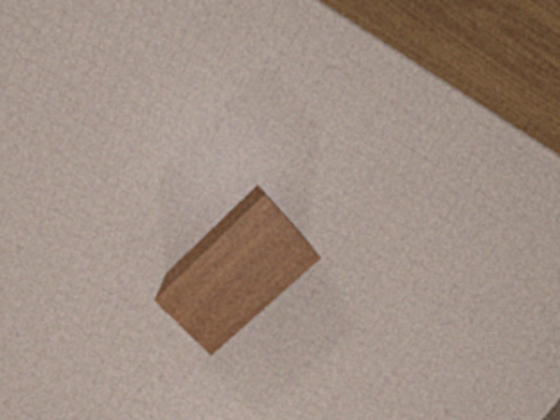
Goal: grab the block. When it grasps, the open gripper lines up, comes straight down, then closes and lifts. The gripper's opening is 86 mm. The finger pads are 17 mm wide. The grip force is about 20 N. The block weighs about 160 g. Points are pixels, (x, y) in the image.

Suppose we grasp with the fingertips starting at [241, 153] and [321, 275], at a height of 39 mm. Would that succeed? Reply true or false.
true
